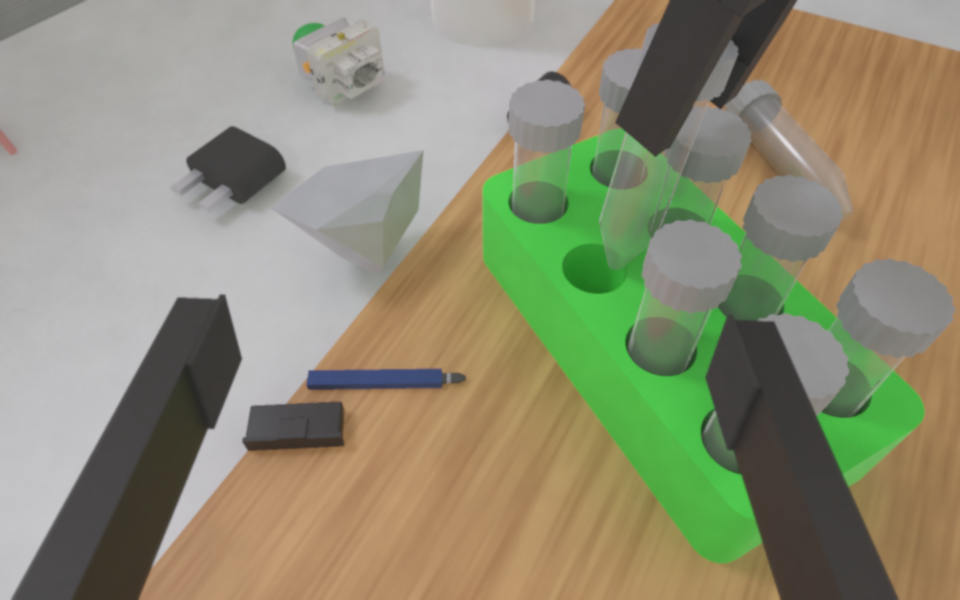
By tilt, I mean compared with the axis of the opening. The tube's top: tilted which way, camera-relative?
Away from the camera.

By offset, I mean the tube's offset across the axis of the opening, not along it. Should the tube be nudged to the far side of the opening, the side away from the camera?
No

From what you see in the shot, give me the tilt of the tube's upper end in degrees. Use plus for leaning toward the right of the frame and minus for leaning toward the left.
5°

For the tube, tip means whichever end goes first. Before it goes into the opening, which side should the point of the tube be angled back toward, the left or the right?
It should be angled back toward the right.

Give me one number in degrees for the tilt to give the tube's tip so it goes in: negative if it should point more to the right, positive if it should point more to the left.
-5°

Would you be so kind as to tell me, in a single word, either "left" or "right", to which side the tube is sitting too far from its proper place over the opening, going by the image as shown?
right

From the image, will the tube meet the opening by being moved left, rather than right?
Yes

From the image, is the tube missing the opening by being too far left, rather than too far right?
No
